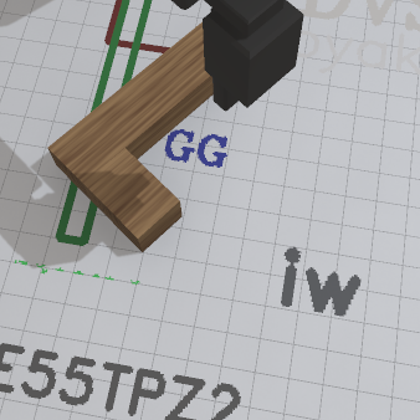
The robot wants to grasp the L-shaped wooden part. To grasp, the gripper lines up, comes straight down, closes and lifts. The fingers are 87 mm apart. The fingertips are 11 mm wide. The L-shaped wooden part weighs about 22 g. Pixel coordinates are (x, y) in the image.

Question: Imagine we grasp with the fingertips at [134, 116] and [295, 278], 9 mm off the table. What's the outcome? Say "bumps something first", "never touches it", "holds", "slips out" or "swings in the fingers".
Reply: bumps something first
